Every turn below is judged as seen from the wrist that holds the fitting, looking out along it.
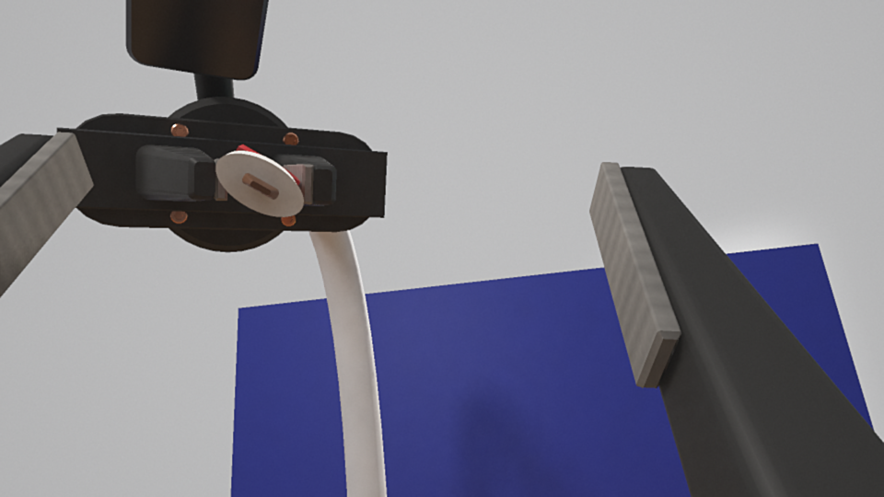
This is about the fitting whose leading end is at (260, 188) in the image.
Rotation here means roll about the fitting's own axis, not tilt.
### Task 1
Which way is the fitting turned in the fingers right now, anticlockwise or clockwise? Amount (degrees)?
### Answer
anticlockwise, 27°
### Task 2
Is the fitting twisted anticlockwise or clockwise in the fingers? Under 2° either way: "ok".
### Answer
anticlockwise
